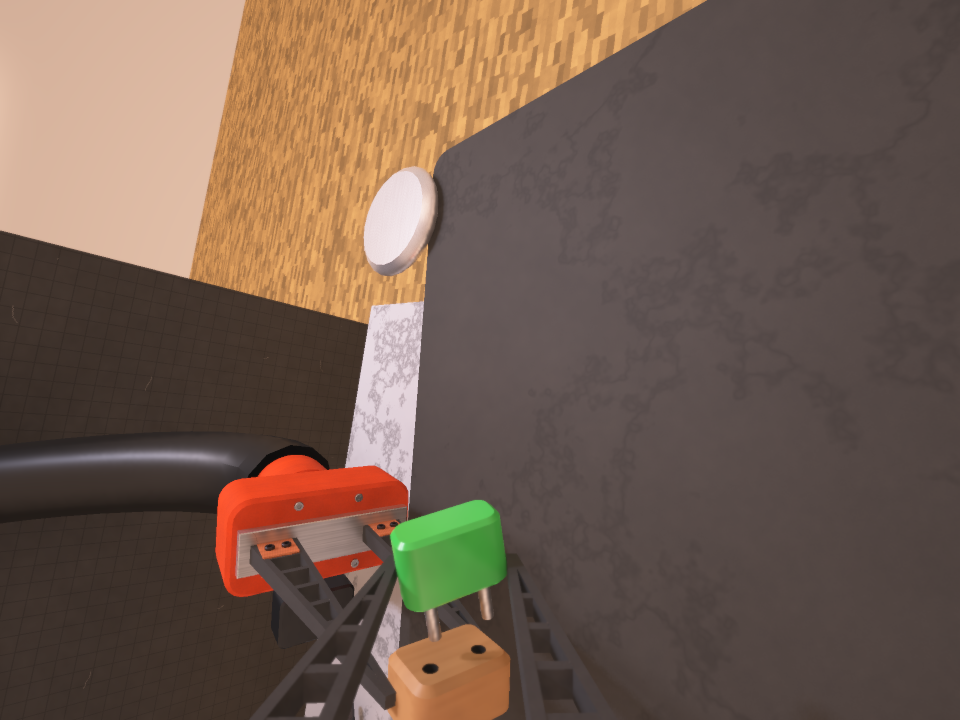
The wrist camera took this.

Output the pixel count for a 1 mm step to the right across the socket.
3.0
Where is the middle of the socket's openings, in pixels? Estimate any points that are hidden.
(455, 658)
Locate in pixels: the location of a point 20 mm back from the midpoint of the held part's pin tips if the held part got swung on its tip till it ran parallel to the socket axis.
(464, 568)
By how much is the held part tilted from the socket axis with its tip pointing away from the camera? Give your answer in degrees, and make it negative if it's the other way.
10
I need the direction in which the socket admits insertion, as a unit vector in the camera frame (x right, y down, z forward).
[-0.04, 1.00, -0.01]
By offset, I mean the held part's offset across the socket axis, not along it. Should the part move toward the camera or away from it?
toward
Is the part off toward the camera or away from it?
away
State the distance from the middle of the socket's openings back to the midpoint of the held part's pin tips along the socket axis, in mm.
9 mm
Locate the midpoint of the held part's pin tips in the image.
(462, 627)
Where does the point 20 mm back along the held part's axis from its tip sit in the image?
(453, 573)
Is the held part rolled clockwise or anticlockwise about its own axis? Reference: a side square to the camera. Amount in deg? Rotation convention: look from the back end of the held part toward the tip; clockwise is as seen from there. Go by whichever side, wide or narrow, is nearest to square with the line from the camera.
Anticlockwise, 13 degrees
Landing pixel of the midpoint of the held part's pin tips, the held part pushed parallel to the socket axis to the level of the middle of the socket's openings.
(461, 654)
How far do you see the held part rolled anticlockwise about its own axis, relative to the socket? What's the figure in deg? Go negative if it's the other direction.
-14
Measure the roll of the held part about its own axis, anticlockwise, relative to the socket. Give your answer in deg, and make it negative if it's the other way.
-14
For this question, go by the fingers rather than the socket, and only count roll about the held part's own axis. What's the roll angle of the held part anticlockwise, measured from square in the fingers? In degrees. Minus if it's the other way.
21
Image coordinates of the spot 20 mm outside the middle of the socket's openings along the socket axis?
(457, 598)
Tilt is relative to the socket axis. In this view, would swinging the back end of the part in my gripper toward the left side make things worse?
Yes
